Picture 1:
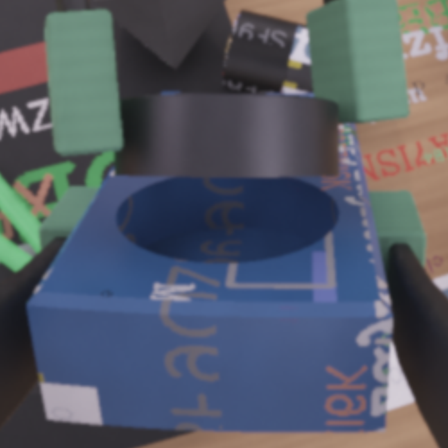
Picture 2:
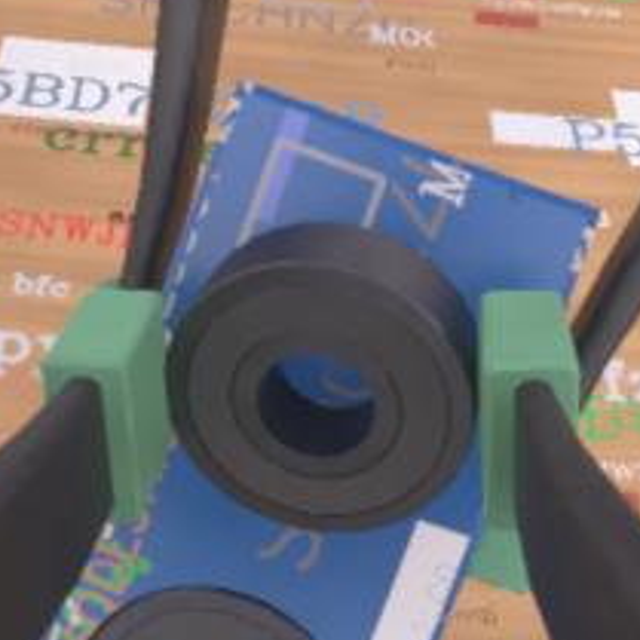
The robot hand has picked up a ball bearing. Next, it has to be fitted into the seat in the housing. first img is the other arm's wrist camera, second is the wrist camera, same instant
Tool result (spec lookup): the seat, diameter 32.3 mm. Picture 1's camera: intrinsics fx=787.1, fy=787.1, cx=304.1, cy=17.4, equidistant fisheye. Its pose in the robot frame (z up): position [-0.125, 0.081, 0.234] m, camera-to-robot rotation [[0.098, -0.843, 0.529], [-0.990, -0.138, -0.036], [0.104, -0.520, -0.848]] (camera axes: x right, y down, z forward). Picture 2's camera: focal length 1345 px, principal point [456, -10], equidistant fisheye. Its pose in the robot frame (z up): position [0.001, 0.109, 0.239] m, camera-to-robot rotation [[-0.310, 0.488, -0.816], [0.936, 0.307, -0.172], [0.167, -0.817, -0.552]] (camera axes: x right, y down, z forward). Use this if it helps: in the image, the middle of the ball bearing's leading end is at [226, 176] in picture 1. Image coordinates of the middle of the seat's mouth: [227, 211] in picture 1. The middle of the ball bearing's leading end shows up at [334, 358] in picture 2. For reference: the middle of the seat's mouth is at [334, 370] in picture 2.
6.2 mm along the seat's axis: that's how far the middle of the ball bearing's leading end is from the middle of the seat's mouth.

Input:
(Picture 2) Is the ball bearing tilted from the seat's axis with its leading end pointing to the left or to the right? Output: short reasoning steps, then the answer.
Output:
Leading end at [334, 358]
10 mm back along its center line: [315, 405]
If it were straight, that would be at [326, 371]
The difference has a component of 11.8 px to the left
At about 10.2 px/mm, that's 11.8 / 10.2 = 1.2 mm
Its back end leans asin(1.2 / 10) = 7° that way, so its leading end points to the right
Final answer: Right

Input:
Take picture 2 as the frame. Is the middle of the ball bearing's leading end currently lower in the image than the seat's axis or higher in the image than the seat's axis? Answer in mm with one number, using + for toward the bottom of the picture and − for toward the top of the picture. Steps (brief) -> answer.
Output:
Leading end at [334, 358], seat at [334, 370]
Gap along the axis ≈ 6.2 mm
Pushed straight in, it lands at [338, 351]
Its miss has a component of 18.9 px toward the top of the picture
Scale that way ≈ 8.96 px/mm
Offset = 18.9 / 8.96 = 2.1 mm
Final answer: -2.1

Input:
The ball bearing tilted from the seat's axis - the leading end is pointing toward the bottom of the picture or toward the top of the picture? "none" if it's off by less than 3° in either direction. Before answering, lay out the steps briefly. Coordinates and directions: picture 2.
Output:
Leading end at [334, 358]
10 mm back along its center line: [315, 405]
If it were straight, that would be at [326, 371]
The difference has a component of 35.2 px toward the bottom of the picture
At about 9.98 px/mm, that's 35.2 / 9.98 = 3.5 mm
Its back end leans asin(3.5 / 10) = 20° that way, so its leading end points toward the top of the picture
Final answer: Up
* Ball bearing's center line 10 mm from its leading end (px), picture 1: [226, 105]
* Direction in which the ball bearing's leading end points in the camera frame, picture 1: [0.01, 0.98, -0.20]
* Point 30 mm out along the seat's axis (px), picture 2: [309, 417]
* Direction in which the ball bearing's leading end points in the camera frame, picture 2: [0.10, -0.22, 0.97]
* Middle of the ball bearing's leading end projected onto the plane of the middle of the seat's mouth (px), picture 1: [228, 217]

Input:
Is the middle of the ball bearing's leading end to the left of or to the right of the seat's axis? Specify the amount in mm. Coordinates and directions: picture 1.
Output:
Right, 0.1 mm
